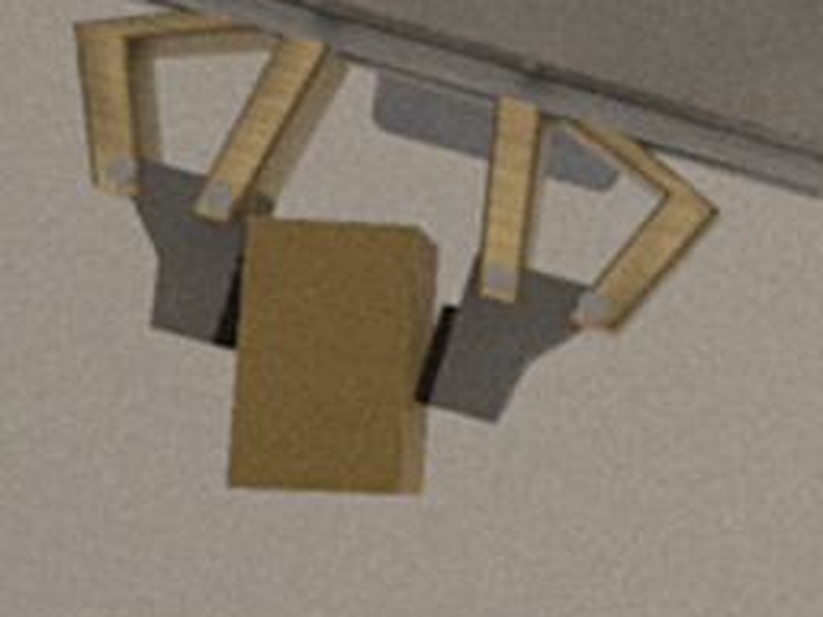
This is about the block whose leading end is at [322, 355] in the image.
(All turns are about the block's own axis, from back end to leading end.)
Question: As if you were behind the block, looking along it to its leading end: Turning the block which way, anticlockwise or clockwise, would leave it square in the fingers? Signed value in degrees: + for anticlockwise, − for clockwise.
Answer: 13
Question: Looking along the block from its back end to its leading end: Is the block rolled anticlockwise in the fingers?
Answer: No
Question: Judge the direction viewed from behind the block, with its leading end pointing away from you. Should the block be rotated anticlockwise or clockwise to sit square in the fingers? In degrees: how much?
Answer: 13 degrees anticlockwise
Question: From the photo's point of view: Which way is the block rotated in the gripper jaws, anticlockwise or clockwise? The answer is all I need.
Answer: Anticlockwise
